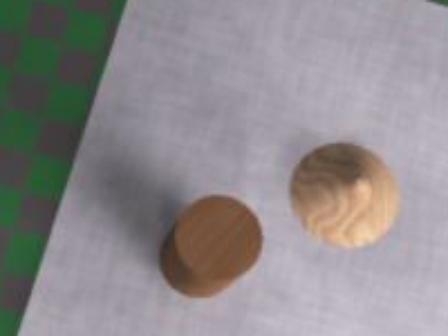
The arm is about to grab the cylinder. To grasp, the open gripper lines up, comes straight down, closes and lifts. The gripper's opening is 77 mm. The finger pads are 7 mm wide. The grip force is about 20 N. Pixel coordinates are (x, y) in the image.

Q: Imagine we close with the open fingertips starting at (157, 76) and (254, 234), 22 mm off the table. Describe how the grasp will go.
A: A finger hits the cylinder on the way in.
